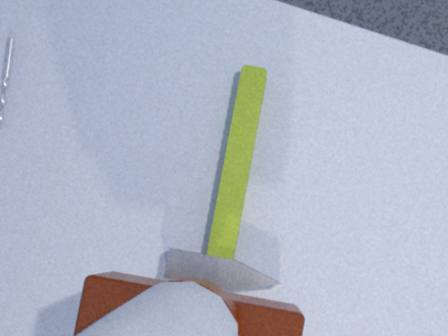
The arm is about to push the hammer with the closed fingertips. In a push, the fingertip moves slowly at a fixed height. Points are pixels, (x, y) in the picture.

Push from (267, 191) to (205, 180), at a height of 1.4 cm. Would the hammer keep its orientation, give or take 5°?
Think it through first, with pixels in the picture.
In the picture, it goes mostly left.
The center of mass is at (216, 259).
The push's line passes above the center of mass.
Pushing left, above the center of mass, turns it counterclockwise.
Answer: No.
